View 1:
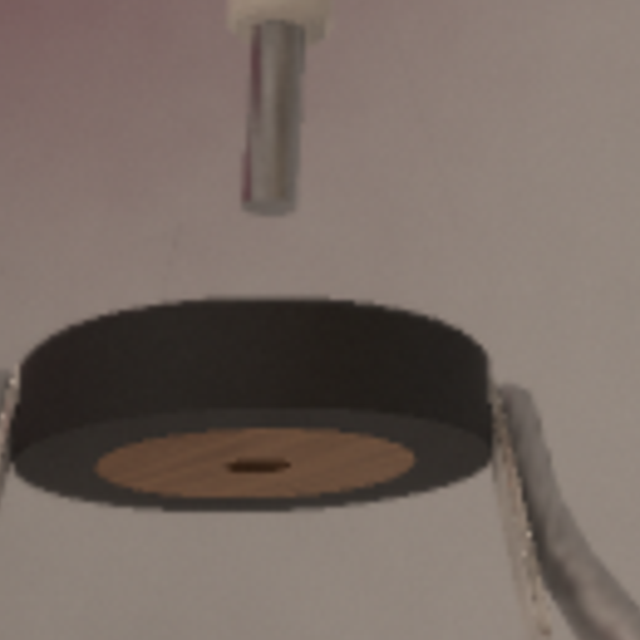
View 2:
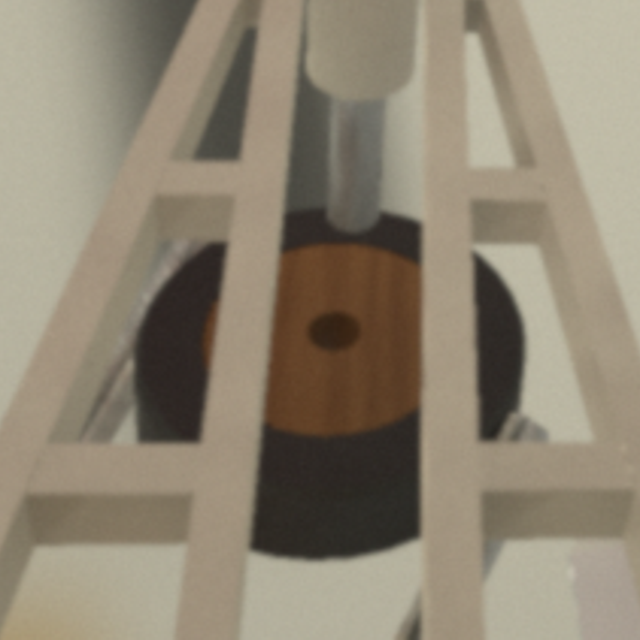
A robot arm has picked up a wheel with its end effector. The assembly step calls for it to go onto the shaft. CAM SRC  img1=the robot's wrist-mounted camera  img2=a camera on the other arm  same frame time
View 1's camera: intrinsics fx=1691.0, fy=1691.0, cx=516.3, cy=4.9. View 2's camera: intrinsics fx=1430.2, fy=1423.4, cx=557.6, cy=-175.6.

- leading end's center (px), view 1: [259, 364]
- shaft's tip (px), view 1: [269, 207]
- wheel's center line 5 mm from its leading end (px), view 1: [258, 419]
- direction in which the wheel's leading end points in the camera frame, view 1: [-0.05, -0.89, 0.46]
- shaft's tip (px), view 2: [353, 213]
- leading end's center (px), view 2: [334, 331]
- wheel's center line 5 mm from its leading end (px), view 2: [333, 365]
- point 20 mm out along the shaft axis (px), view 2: [346, 349]
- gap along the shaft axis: 15.5 mm
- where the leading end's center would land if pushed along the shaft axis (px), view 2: [339, 223]
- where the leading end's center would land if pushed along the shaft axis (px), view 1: [268, 200]
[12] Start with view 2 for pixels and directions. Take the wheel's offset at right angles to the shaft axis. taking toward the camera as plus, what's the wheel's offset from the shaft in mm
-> +1.4 mm
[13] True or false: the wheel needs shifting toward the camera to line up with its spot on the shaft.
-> False
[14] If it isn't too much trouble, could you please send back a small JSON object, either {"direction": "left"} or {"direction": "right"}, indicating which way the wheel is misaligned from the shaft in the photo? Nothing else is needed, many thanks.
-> {"direction": "left"}
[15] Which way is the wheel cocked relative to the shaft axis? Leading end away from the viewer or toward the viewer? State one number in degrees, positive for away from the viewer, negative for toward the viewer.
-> 3
